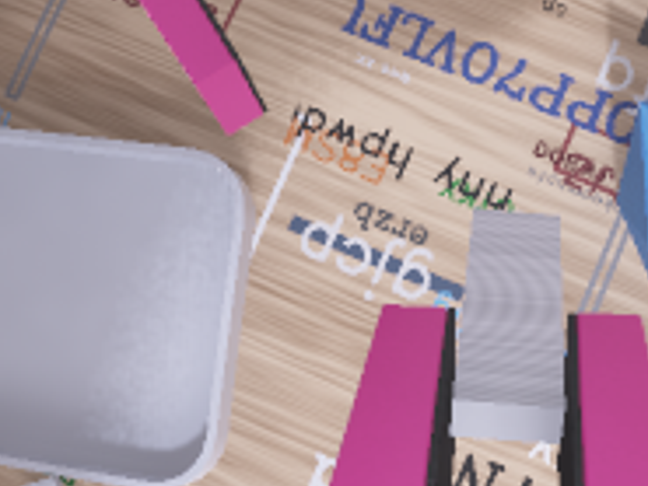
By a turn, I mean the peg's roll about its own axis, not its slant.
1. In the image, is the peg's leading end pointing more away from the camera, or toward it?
Away
